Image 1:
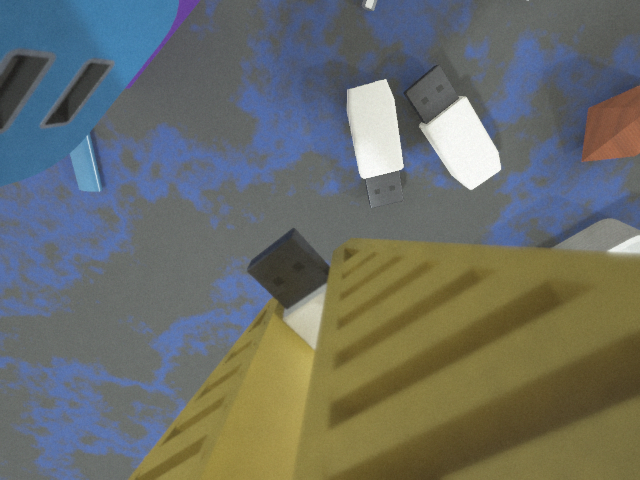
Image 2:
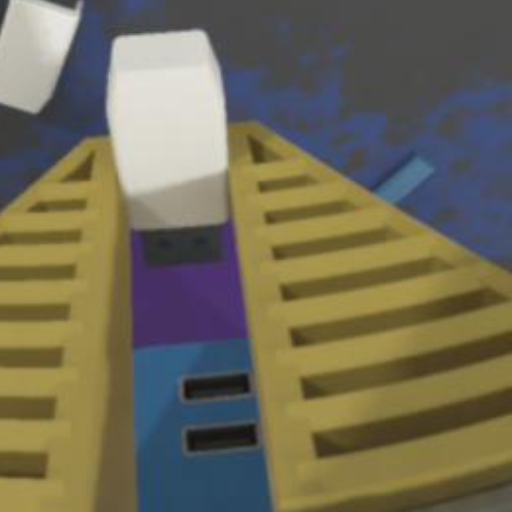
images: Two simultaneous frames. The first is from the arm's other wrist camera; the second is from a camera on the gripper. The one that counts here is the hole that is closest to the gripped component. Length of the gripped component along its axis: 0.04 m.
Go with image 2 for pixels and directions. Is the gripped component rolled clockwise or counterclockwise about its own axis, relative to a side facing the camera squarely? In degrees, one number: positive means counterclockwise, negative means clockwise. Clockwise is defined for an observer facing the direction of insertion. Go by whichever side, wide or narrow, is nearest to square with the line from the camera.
-3
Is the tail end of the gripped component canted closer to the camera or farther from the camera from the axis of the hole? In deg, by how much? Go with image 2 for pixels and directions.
1° closer
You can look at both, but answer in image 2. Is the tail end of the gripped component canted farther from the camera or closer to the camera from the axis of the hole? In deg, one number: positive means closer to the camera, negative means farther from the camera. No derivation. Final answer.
1
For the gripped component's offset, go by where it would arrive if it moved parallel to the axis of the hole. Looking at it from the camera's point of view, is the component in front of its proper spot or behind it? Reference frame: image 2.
behind
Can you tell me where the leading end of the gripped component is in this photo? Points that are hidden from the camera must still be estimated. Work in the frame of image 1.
x=269, y=248
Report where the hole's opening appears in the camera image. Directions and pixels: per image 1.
x=77, y=94
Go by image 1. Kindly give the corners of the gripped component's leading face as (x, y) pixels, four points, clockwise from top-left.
x=250, y=260, x=294, y=226, x=291, y=235, x=245, y=271
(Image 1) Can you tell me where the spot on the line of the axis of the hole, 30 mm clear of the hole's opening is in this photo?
x=228, y=235
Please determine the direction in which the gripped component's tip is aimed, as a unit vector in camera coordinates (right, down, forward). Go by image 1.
[-0.63, -0.71, -0.32]
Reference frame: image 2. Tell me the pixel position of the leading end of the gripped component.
x=184, y=255
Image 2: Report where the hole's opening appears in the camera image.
x=216, y=386
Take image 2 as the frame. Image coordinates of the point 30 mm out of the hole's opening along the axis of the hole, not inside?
x=204, y=297
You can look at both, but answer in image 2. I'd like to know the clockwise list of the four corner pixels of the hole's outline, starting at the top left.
x=182, y=379, x=248, y=372, x=251, y=393, x=183, y=400
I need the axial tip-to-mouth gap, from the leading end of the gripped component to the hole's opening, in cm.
3.75
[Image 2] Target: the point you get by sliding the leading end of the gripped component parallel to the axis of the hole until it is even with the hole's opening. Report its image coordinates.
x=203, y=373
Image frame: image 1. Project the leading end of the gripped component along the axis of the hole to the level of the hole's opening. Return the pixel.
x=100, y=83
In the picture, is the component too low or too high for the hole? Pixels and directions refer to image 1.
It's too high in the picture.
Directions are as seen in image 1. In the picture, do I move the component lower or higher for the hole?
Move it lower in the picture.
